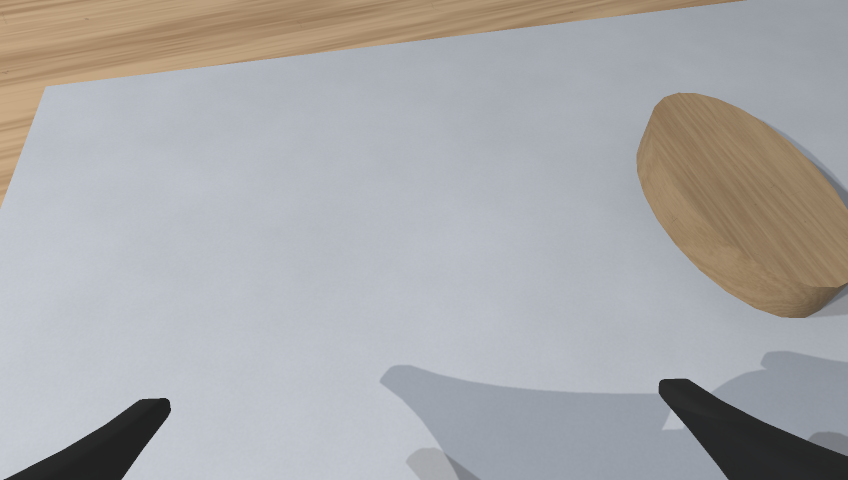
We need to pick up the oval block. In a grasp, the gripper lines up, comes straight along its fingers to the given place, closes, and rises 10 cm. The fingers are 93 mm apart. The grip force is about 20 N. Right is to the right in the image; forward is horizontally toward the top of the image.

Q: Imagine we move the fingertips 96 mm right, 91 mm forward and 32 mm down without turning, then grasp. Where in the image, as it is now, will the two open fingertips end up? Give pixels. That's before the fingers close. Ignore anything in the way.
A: (564, 183) and (832, 175)

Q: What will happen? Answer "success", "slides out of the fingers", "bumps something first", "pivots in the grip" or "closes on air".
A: success

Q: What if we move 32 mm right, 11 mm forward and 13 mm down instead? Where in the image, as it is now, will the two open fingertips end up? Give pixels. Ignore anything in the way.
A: (350, 380) and (766, 365)
